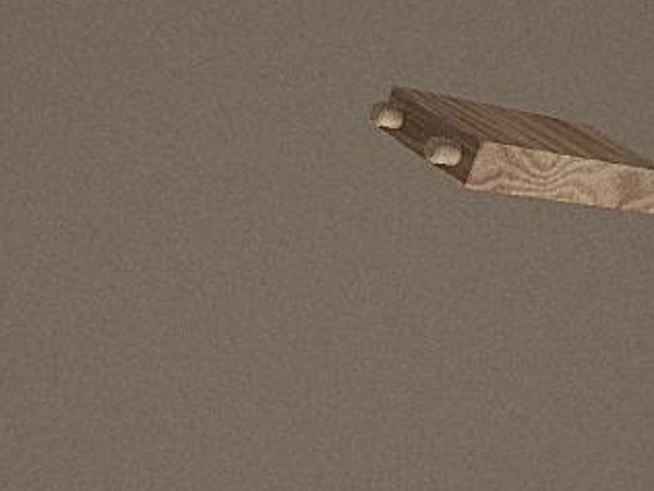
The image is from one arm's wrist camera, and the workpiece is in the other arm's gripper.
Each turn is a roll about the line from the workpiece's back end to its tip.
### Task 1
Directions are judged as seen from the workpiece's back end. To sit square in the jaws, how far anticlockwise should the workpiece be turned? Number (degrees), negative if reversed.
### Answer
-20
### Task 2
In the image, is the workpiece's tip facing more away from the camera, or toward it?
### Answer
Toward
